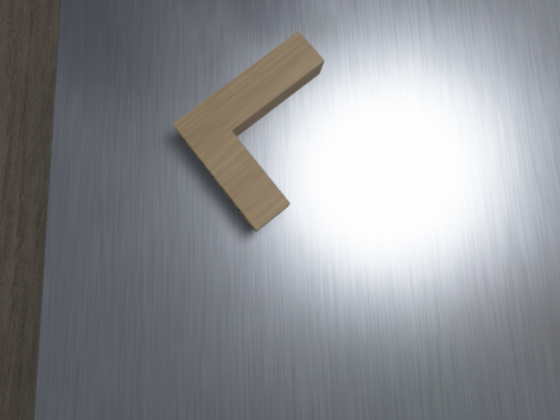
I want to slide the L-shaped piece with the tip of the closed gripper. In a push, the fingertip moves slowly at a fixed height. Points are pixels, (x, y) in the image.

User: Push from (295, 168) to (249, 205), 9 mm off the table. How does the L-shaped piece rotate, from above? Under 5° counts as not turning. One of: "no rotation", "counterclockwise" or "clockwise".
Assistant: clockwise
